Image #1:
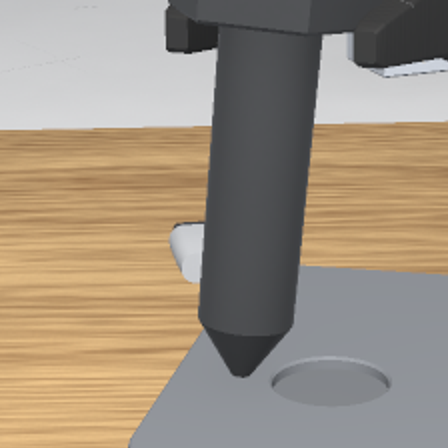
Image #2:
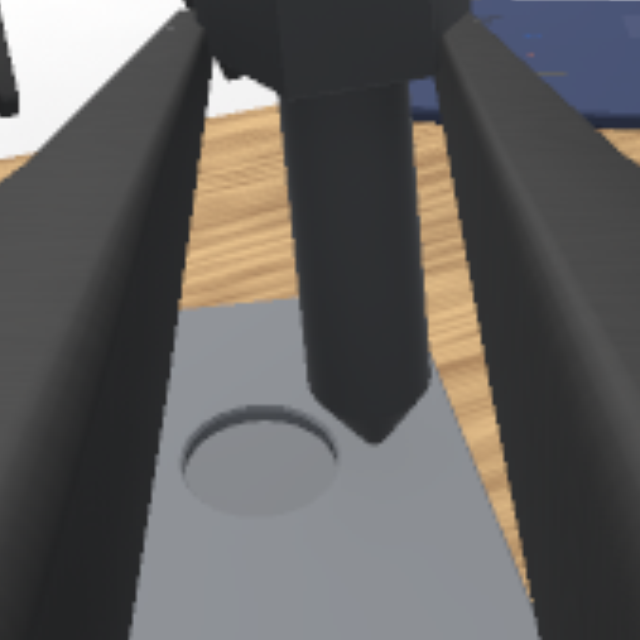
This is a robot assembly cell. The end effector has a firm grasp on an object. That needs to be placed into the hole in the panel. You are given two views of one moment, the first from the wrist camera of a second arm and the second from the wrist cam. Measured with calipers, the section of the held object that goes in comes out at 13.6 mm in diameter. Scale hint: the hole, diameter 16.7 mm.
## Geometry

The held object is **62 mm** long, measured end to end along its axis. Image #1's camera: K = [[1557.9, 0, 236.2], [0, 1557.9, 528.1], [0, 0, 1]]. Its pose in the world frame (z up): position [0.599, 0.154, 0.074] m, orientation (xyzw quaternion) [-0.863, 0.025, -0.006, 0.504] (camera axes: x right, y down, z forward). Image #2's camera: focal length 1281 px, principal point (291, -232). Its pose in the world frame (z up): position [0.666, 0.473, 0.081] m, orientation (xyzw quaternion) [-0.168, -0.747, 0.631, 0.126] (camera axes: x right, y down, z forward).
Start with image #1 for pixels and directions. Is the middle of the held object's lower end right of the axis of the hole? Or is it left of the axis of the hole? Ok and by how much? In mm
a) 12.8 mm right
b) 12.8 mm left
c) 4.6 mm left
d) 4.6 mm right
b
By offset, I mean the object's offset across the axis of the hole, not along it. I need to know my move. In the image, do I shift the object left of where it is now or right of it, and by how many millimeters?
Right of it, 12.8 mm
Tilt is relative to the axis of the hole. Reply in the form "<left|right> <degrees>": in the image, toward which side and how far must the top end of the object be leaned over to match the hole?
left 5
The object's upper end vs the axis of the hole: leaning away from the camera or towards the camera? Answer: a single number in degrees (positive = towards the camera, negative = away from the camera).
-3
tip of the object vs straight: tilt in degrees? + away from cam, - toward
-3°
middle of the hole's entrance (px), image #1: (330, 380)
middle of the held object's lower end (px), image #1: (240, 374)
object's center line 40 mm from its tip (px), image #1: (265, 90)
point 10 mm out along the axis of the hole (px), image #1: (331, 314)
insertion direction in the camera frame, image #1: [0.02, 0.87, 0.49]
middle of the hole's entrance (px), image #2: (260, 457)
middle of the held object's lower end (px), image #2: (374, 435)
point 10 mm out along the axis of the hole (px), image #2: (257, 374)
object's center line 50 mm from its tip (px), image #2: (337, 25)
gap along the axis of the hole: 0.3 mm
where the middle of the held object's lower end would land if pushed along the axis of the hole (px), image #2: (374, 437)
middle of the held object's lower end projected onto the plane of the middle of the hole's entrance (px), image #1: (240, 376)
